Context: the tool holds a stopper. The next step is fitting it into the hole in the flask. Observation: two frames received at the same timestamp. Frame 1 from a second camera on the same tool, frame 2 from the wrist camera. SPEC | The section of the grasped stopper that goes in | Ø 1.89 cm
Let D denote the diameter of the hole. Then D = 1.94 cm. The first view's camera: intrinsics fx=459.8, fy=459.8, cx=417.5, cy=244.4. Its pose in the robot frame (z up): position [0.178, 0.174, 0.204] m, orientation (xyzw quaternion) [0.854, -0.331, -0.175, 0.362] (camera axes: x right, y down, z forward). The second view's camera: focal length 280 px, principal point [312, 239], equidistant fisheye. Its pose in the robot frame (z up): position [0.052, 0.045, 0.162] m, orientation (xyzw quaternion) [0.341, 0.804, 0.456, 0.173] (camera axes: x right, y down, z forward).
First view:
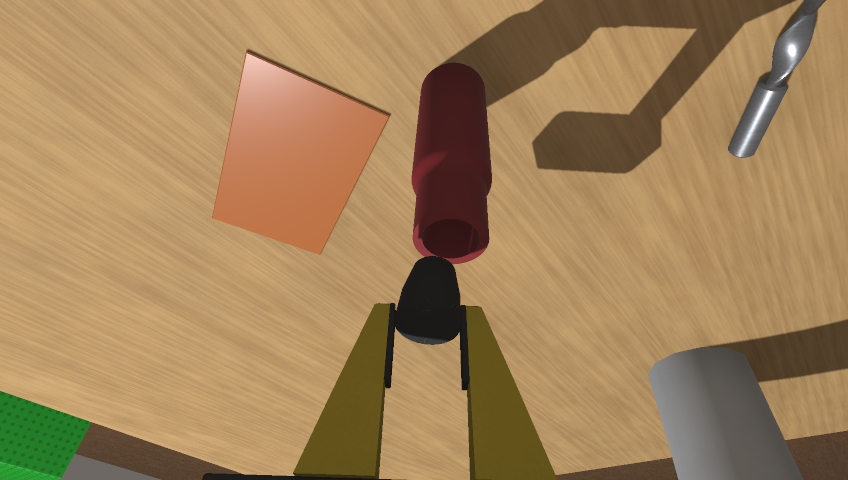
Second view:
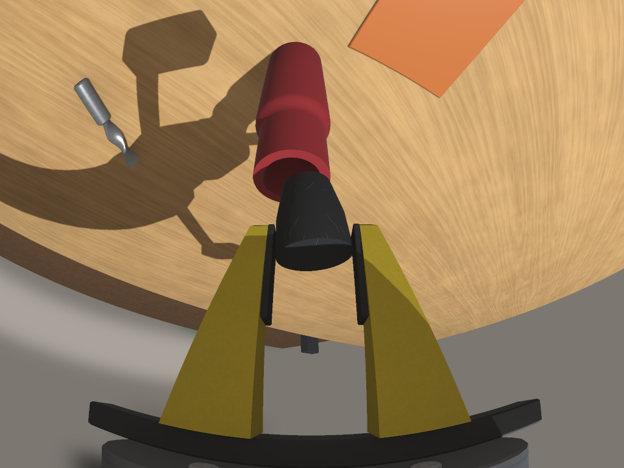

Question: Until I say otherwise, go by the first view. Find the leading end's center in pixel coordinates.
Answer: [434, 271]
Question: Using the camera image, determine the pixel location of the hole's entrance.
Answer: [450, 239]
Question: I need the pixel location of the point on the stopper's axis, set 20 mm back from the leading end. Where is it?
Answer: [427, 318]
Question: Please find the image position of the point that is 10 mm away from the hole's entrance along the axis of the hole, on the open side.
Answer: [450, 262]
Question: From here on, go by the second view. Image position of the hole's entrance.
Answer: [291, 179]
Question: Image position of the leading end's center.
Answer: [306, 187]
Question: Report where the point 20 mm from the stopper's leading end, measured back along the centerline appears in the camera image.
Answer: [314, 248]
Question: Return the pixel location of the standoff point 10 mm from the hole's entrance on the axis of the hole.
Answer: [291, 202]
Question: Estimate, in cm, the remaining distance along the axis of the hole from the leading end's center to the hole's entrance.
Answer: 0.9 cm
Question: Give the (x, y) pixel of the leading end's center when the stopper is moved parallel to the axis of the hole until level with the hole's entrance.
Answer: [306, 165]
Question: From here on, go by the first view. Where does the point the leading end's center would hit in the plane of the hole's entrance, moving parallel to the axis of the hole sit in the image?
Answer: [435, 250]
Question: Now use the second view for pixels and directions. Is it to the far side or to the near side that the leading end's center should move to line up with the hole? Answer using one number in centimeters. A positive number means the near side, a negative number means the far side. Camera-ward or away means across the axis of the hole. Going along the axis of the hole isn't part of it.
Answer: -0.6
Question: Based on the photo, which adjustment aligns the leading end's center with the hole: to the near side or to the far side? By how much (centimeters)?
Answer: far side, 0.6 cm
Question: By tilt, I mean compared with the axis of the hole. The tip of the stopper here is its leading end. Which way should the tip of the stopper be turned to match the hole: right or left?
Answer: Right
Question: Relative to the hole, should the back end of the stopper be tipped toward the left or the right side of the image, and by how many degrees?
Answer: Toward the left side, 4 degrees
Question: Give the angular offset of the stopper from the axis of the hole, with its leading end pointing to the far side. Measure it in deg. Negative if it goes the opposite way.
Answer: -4
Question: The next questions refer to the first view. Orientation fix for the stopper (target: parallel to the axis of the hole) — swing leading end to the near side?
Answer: yes
